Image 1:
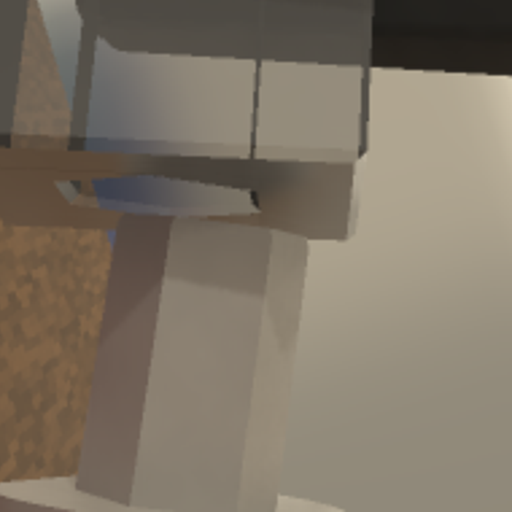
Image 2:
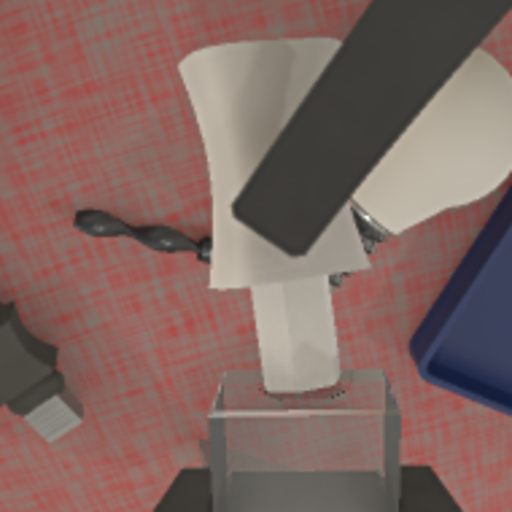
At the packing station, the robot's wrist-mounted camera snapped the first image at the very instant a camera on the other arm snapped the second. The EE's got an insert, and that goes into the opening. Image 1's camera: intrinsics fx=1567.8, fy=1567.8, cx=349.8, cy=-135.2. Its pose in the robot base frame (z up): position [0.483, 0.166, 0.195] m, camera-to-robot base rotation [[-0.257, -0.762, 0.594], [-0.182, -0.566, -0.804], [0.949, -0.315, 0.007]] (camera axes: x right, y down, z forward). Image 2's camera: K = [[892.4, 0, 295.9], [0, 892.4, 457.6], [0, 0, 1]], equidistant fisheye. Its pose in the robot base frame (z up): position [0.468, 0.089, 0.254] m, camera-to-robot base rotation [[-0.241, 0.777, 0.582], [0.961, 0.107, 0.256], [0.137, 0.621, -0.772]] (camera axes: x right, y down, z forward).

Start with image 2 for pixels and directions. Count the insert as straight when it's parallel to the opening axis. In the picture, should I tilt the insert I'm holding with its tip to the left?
Yes
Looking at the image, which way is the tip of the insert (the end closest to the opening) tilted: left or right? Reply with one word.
right
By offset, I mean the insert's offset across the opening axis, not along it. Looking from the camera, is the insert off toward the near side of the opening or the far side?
Near side
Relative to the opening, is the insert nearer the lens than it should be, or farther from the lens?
Nearer
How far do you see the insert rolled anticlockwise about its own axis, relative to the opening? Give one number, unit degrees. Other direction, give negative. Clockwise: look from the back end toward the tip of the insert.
21
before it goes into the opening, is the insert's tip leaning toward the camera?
yes
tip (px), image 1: [215, 225]
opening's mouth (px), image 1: [160, 198]
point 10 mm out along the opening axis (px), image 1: [136, 472]
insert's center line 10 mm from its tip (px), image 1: [176, 499]
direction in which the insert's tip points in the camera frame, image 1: [0.12, -0.95, 0.28]
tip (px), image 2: [304, 384]
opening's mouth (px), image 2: [304, 388]
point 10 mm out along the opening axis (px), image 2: [302, 283]
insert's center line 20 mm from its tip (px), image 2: [274, 168]
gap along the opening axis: 1 mm
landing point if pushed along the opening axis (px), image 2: [304, 394]
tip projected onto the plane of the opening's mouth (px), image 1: [217, 200]
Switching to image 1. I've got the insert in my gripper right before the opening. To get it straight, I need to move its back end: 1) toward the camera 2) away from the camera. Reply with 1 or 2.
1
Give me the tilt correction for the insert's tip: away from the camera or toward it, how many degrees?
Away from the camera, 7°
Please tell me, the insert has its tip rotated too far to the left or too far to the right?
Too far to the right.
